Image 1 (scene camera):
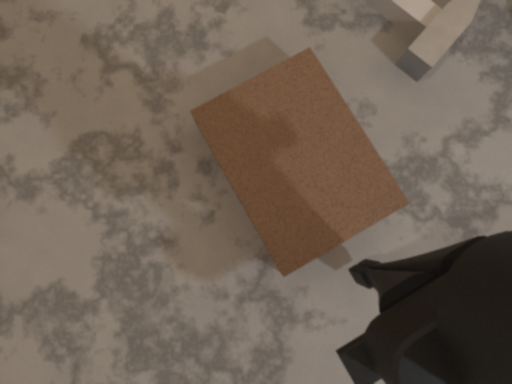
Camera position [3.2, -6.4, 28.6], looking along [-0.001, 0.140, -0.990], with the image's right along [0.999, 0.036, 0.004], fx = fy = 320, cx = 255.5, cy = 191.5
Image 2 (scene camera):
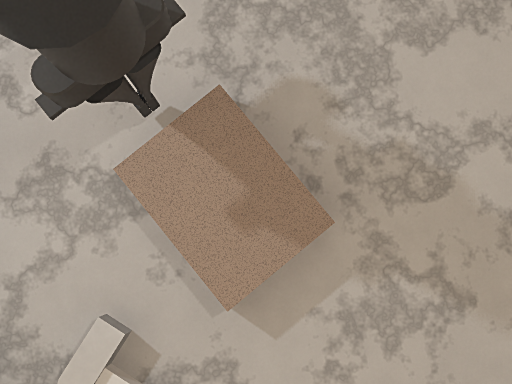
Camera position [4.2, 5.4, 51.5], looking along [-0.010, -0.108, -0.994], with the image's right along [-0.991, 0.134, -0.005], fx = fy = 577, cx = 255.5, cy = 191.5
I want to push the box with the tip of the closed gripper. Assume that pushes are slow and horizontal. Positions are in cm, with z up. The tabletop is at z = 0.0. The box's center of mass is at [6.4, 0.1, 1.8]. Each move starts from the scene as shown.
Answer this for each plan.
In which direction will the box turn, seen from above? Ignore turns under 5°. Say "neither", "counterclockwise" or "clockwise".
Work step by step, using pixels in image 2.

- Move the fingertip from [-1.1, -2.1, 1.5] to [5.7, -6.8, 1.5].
Center of mass: [224, 197]
Path: [306, 160] to [222, 119]
Looking along the push, its line passes 6.1 cm right of the center of mass.
Pushing on the right turns it counterclockwise.
Answer: counterclockwise

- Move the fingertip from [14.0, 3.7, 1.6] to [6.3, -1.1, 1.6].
Center of mass: [224, 197]
Path: [143, 250] to [224, 184]
Looking along the push, its line passes 1.0 cm left of the center of mass.
Pushing on the left turns it clockwise.
Answer: clockwise

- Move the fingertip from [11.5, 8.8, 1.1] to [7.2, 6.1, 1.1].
Center of mass: [224, 197]
Path: [179, 305] to [225, 267]
Looking along the push, its line passes 4.7 cm right of the center of mass.
Pushing on the right turns it counterclockwise.
Answer: counterclockwise

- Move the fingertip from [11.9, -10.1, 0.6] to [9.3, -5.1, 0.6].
Center of mass: [224, 197]
Path: [151, 95] to [186, 145]
Looking along the push, its line passes 0.2 cm right of the center of mass.
That leaves almost no lever to turn it.
Answer: neither

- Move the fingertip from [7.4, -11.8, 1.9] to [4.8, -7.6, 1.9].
Center of mass: [224, 197]
Path: [196, 66] to [231, 108]
Looking along the push, its line passes 5.4 cm left of the center of mass.
Pushing on the left turns it clockwise.
Answer: clockwise
